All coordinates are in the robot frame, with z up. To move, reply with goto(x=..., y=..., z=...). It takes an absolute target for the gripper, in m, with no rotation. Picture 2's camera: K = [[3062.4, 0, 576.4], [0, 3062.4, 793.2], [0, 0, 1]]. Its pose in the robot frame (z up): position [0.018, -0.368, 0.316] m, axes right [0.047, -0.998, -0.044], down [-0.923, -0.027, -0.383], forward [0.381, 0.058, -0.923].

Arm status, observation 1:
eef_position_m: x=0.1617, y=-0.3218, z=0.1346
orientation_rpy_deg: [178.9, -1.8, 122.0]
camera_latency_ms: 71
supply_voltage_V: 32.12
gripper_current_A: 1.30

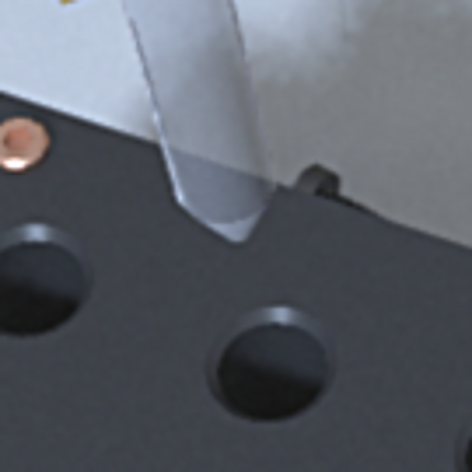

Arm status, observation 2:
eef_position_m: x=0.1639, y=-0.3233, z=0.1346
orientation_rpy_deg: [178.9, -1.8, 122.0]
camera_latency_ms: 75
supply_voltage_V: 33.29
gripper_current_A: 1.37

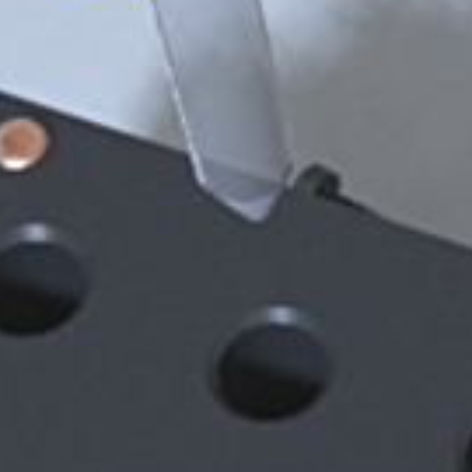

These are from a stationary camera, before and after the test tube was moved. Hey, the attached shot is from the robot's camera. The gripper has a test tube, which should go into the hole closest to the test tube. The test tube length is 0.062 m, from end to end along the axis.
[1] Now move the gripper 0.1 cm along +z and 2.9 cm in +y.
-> goto(x=0.1639, y=-0.2943, z=0.1356)
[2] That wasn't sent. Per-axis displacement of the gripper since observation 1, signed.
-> x=0.0022, y=-0.0015, z=0.0000
